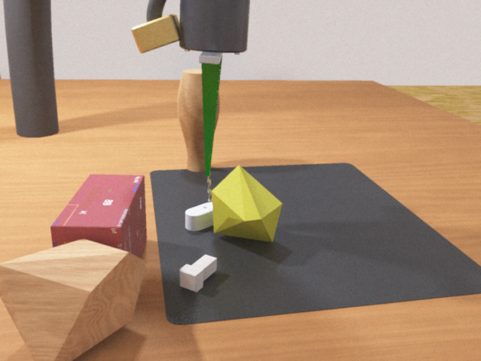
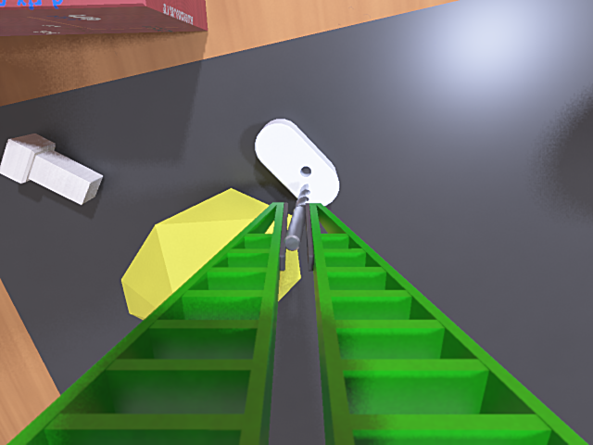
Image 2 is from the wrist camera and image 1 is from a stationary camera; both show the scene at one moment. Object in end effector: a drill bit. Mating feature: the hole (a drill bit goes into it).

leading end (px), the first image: [210, 201]
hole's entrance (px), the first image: [205, 207]
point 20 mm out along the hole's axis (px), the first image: [205, 189]
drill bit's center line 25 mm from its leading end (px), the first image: [208, 179]
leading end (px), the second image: [306, 188]
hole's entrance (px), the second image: [305, 171]
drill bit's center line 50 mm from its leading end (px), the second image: [295, 229]
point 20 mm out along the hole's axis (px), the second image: [305, 185]
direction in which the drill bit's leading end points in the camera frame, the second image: [0.08, -0.29, 0.95]
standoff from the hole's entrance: 6.5 mm
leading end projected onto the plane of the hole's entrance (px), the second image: [306, 184]
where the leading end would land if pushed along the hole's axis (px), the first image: [210, 207]

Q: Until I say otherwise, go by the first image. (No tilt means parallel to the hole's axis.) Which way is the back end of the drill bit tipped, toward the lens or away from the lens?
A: Toward the lens

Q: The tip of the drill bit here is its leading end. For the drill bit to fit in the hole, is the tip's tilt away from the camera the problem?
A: Yes

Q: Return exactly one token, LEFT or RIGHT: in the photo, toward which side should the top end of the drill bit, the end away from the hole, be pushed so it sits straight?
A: RIGHT

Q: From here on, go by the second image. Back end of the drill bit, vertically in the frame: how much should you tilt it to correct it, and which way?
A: 3°, down

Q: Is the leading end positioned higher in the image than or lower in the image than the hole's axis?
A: lower
